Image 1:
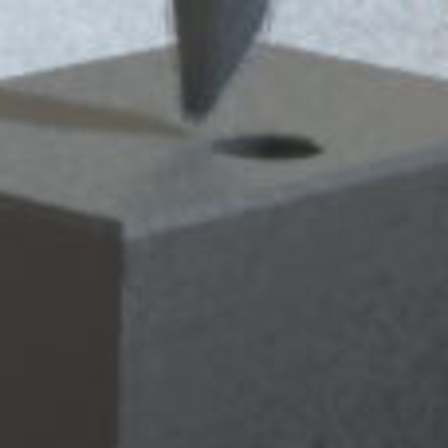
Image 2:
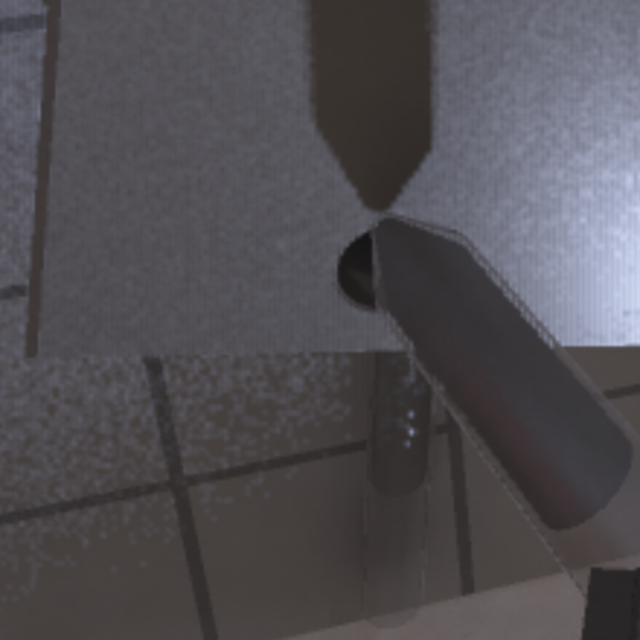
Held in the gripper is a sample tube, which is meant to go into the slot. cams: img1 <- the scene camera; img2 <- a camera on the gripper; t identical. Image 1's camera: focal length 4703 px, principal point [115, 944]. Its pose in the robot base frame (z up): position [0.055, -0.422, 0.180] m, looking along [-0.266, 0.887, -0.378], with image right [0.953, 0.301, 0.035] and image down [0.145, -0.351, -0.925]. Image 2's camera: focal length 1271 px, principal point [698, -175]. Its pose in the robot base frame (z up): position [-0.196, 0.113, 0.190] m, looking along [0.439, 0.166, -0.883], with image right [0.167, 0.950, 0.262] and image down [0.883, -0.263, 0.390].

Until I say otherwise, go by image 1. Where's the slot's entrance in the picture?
[264, 145]
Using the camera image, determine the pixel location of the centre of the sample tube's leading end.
[194, 120]
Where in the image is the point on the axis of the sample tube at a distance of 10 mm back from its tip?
[213, 33]
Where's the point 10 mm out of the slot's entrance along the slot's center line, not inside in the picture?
[268, 57]
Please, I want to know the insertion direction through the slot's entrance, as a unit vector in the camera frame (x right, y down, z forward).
[-0.04, 0.93, 0.38]
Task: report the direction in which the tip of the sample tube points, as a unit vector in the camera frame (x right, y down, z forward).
[-0.22, 0.97, 0.03]
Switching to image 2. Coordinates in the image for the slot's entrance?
[391, 269]
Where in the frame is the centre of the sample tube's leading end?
[383, 223]
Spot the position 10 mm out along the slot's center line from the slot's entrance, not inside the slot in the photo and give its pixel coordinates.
[395, 328]
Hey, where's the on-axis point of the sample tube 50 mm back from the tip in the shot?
[618, 520]
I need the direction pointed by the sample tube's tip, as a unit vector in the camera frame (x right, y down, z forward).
[-0.62, -0.33, 0.72]
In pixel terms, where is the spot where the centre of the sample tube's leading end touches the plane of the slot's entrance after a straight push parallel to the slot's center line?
[382, 213]
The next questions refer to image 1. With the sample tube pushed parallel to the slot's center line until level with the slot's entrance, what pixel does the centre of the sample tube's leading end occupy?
[193, 135]
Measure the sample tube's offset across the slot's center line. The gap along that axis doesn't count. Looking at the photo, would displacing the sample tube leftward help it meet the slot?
No
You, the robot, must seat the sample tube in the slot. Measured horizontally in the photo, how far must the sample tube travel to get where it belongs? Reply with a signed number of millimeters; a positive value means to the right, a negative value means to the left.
+8.1 mm
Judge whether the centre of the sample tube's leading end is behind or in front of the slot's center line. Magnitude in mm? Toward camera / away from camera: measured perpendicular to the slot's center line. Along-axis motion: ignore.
behind, 3.7 mm
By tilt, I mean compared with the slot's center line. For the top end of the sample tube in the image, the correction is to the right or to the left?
left
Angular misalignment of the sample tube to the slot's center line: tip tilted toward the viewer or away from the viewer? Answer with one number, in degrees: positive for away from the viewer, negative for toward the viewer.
-20
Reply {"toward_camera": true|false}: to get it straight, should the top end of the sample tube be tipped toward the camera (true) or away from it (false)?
{"toward_camera": true}
